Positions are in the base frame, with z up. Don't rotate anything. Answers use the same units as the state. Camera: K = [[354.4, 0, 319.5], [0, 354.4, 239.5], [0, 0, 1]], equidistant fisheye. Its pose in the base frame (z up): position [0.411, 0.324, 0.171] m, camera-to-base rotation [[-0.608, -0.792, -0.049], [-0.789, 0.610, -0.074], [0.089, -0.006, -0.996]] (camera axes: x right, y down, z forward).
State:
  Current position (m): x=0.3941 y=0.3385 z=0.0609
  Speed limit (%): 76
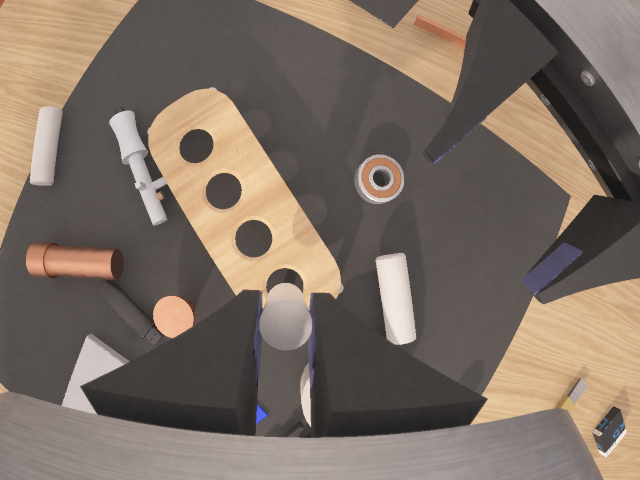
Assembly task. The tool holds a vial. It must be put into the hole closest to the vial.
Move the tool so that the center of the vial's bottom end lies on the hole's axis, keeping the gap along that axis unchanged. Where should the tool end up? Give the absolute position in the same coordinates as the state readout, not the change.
x=0.3973 y=0.3364 z=0.0609
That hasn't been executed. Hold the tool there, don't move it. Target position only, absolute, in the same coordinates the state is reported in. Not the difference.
x=0.3941 y=0.3385 z=0.0609
